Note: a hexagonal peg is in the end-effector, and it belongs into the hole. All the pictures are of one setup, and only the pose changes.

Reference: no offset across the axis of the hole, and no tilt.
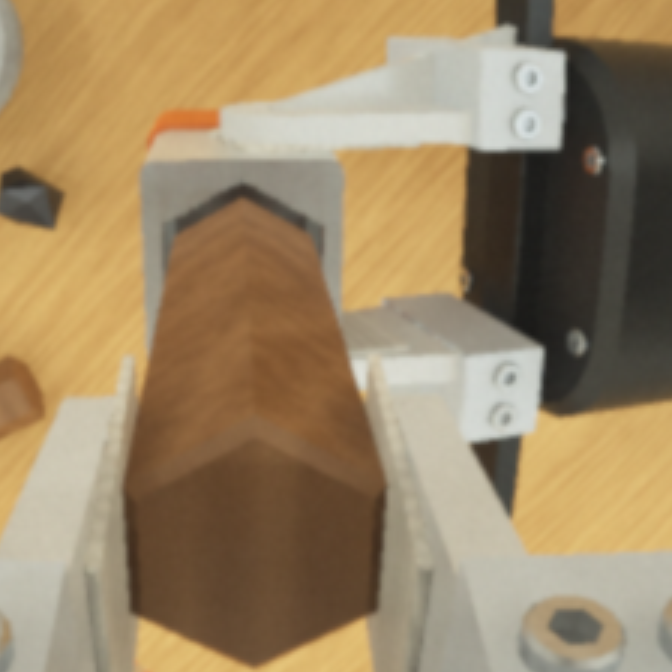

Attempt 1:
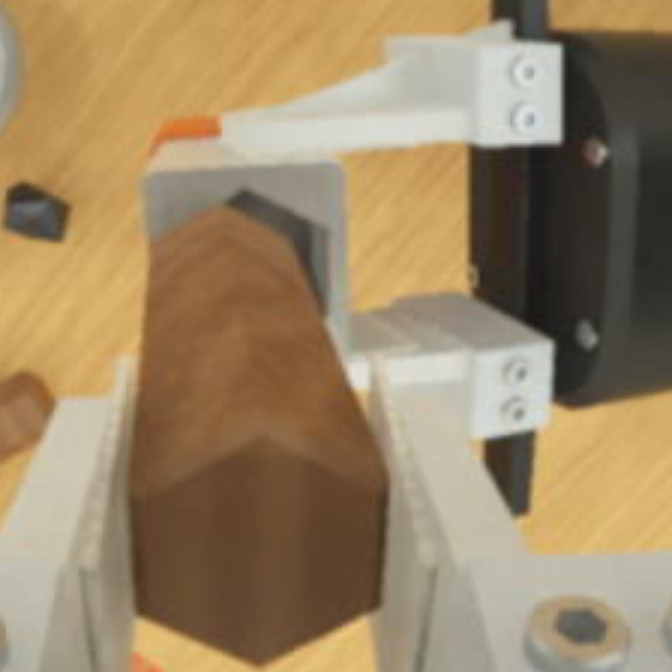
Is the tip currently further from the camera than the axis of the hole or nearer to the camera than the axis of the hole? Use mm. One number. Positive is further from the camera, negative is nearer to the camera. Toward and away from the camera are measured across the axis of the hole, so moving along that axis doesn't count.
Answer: -0.7
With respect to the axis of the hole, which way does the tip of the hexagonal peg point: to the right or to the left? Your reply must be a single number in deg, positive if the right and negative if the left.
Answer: -3
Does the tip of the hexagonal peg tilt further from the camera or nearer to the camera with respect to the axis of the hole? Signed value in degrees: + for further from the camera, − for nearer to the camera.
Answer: 0
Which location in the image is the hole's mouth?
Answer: (249, 276)

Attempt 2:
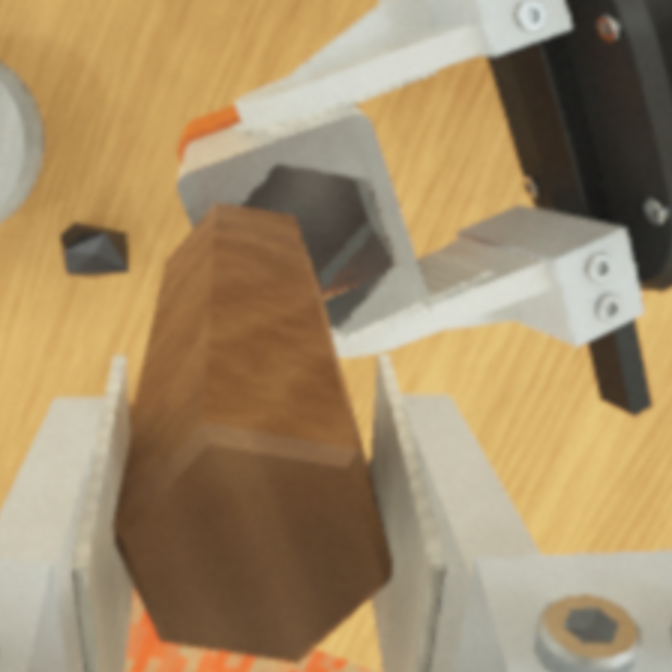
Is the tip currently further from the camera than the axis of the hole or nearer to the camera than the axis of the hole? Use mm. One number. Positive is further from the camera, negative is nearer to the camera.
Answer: 2.1
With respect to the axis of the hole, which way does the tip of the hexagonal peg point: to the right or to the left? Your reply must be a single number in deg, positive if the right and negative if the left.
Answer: 0
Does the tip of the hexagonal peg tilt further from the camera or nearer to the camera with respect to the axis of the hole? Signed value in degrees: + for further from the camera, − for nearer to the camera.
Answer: 0
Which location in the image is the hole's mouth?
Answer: (307, 248)

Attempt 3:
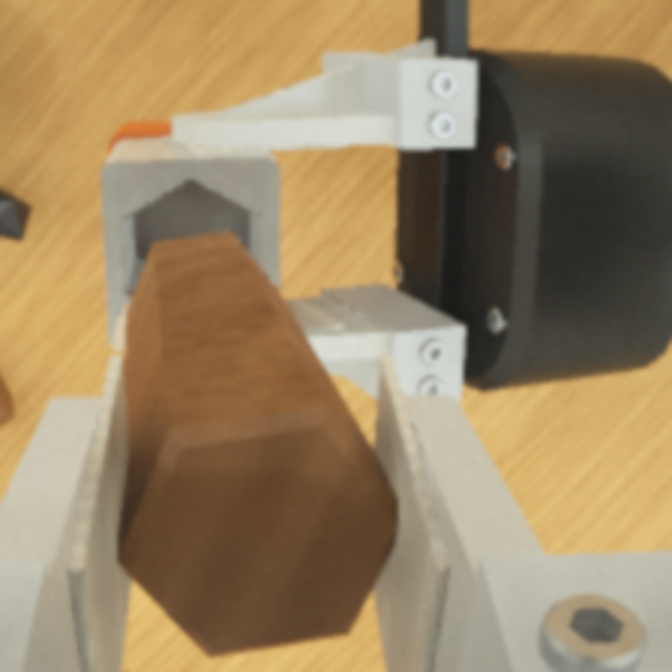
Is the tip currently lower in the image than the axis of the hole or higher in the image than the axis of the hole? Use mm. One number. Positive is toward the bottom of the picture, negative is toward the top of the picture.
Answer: 1.6
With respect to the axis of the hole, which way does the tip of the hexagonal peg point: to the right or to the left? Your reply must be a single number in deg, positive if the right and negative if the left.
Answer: -3
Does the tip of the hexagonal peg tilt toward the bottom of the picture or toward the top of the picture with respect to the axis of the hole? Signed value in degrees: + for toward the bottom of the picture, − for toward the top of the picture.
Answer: 2
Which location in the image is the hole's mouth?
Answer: (192, 256)

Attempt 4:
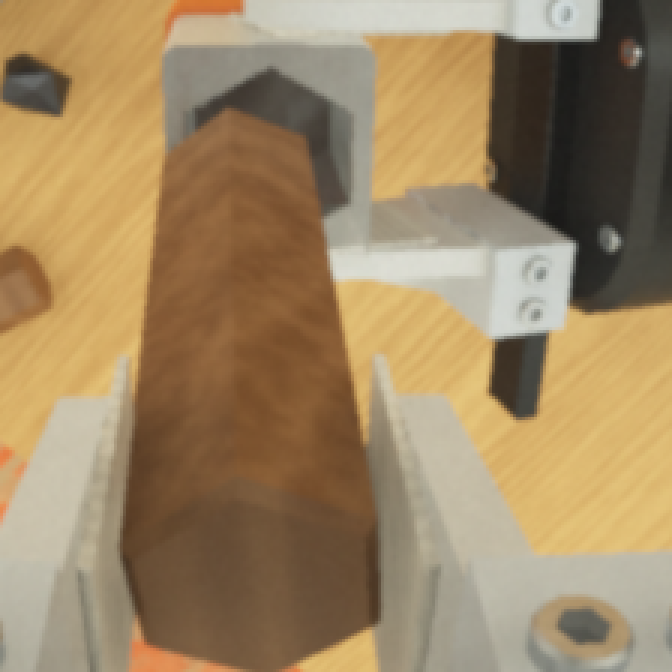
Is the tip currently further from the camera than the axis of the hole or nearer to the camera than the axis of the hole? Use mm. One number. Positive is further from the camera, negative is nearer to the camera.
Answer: 2.6
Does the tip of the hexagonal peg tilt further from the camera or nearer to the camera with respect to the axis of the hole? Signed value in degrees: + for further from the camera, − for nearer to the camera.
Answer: -6
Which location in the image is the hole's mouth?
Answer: (269, 158)

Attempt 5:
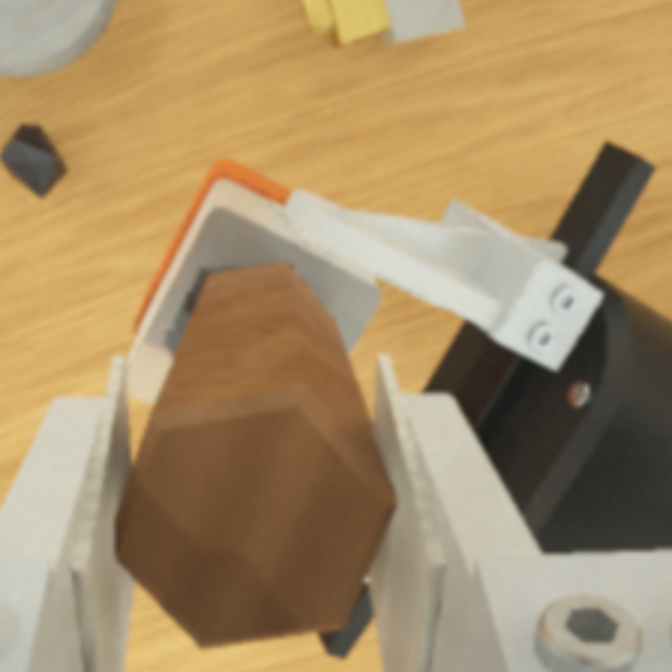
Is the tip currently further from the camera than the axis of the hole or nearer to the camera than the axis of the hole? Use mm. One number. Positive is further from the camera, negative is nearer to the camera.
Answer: -2.8
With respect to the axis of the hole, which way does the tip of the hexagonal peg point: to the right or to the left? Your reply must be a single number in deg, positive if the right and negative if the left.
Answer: 1
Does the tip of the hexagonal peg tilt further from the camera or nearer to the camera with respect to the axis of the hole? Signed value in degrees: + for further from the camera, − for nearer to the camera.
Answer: 5
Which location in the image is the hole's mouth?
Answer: (249, 340)

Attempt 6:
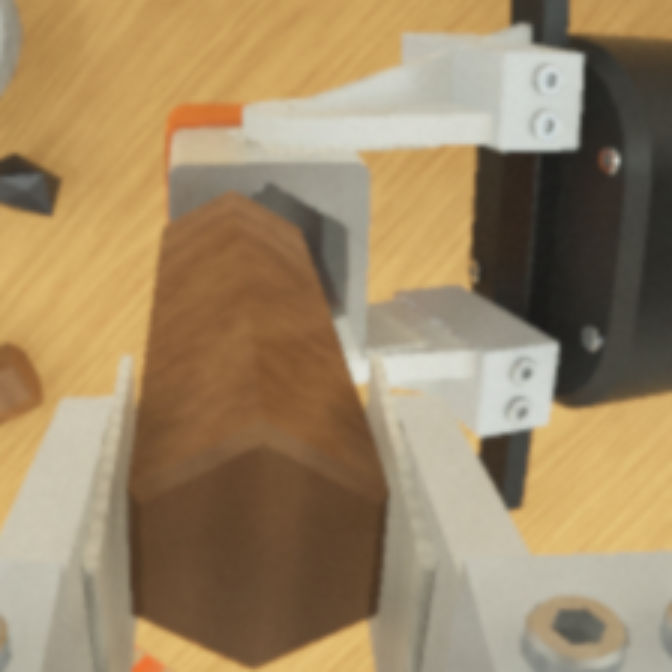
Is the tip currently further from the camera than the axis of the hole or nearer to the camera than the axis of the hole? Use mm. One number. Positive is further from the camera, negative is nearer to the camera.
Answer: -3.1
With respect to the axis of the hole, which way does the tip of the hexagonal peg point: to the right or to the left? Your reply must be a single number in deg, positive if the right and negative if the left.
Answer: 0
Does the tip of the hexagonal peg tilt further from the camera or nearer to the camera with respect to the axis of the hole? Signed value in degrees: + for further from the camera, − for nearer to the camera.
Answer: 1
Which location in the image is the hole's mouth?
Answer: (269, 271)

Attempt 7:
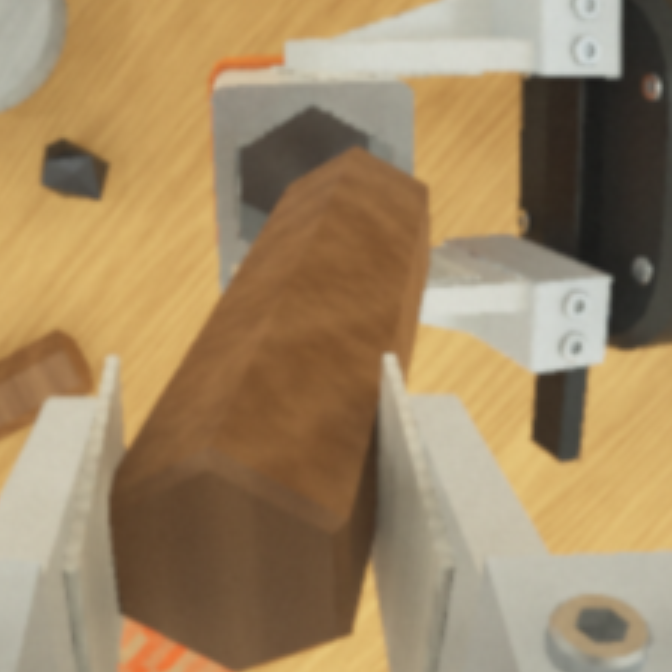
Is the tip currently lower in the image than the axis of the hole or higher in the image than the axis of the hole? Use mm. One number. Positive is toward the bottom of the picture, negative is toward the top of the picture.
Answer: 2.7
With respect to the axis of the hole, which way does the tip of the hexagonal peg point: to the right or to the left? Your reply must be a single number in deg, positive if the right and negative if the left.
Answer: 13
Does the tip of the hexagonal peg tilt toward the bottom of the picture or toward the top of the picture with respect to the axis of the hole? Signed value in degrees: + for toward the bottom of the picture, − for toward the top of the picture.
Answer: -8
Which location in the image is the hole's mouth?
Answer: (315, 193)
